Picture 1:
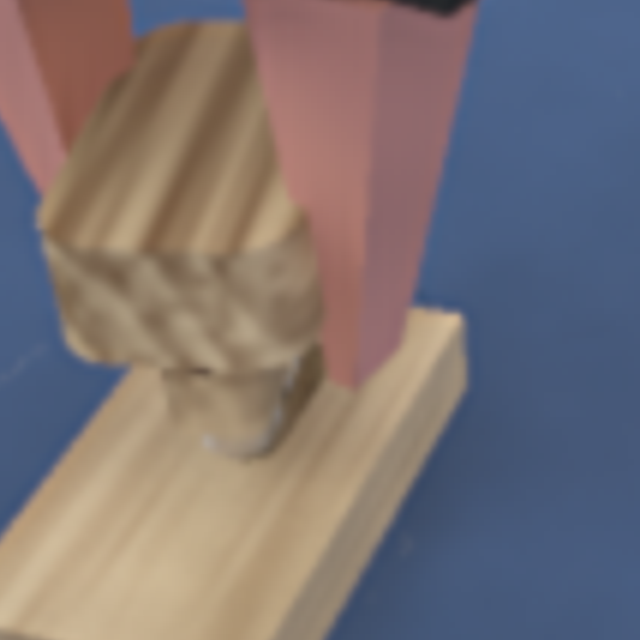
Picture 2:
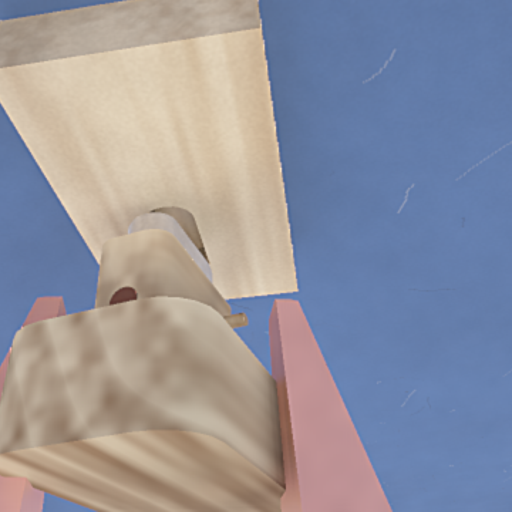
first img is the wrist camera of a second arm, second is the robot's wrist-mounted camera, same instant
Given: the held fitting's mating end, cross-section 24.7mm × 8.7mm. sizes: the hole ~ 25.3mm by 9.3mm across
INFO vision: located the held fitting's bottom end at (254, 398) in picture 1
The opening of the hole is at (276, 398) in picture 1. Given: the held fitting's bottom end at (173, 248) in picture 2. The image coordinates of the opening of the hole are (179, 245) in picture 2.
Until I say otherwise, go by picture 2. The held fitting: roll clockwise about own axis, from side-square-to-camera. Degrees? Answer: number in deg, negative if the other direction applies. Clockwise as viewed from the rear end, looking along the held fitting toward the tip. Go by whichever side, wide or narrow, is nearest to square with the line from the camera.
-25
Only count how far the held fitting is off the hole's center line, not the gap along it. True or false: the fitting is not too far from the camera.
True
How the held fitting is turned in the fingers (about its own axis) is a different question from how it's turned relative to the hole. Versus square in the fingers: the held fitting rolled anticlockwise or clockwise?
Anticlockwise
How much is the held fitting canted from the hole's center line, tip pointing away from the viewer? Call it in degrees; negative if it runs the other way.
0
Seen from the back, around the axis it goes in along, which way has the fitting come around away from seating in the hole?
Counterclockwise
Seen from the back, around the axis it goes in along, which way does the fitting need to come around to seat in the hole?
Clockwise
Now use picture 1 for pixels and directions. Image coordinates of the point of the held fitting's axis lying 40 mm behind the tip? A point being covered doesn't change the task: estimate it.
(211, 131)
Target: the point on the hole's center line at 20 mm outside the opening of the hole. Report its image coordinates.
(256, 275)
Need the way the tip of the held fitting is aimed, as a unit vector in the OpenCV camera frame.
[0.05, 0.77, 0.63]
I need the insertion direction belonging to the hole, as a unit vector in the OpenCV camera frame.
[0.06, 0.77, 0.63]
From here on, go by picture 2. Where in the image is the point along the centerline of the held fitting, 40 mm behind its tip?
(165, 484)
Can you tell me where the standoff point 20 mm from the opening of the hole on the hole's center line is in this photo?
(177, 340)
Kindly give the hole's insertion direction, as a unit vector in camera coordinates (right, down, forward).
[-0.04, -0.75, 0.66]
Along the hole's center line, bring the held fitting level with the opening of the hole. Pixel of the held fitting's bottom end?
(173, 229)
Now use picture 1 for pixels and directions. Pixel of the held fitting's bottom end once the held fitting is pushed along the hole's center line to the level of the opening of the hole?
(258, 424)
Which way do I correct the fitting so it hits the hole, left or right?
right
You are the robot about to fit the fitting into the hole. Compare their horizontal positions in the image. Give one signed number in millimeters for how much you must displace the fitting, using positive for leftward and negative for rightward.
-2.8 mm
